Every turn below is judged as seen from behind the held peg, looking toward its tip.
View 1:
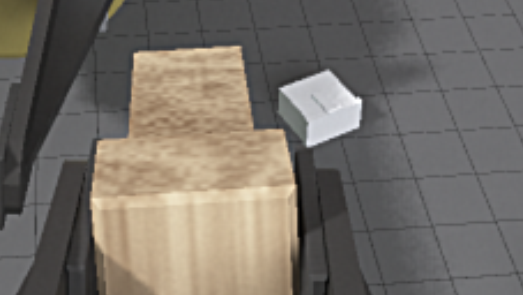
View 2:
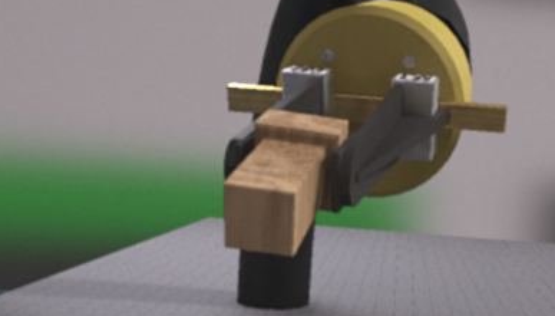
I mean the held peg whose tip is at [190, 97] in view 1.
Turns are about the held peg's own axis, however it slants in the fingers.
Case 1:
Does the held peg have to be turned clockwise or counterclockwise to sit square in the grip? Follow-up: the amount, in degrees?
Clockwise, 5°
